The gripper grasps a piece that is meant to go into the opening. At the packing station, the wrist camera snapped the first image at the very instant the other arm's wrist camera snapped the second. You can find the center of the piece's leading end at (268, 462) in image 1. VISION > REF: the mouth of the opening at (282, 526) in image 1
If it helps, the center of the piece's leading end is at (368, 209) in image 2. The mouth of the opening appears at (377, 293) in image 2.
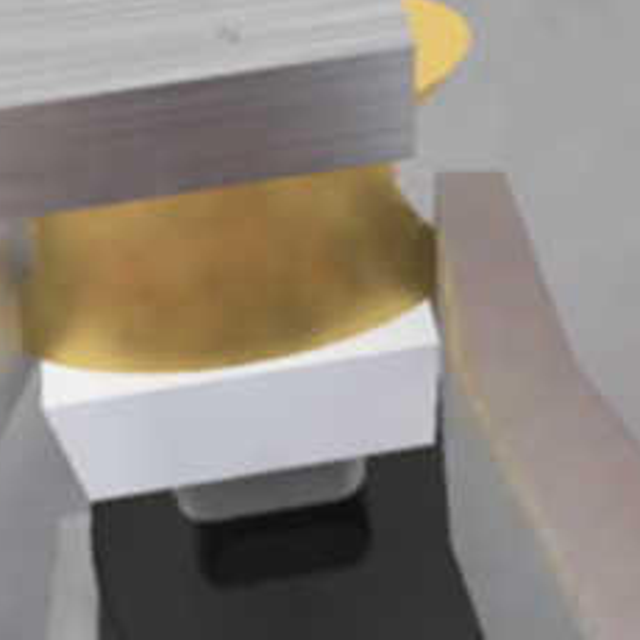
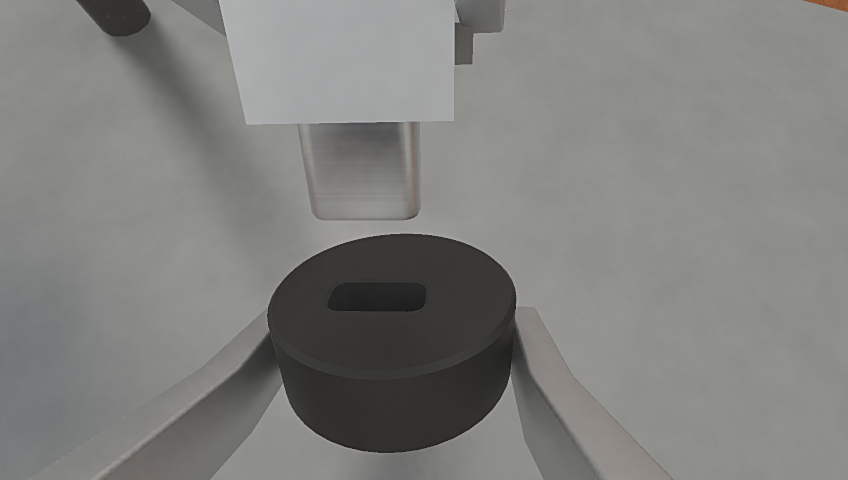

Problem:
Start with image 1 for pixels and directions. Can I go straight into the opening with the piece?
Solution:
Yes. It's lined up and straight, so guide it straight in.
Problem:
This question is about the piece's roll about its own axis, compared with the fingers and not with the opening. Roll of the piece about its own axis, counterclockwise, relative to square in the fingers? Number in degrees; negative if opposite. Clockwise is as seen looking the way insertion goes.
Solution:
10.8
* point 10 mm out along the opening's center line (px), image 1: (276, 497)
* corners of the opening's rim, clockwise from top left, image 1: (195, 494), (358, 466), (375, 559), (202, 589)
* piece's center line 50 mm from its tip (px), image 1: (223, 239)
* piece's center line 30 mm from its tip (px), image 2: (353, 54)
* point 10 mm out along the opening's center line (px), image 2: (373, 256)
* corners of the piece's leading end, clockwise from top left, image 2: (326, 200), (420, 199), (416, 220), (310, 220)
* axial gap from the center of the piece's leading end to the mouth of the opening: 22 mm
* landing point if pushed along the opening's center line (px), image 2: (377, 293)
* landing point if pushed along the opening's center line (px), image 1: (282, 526)
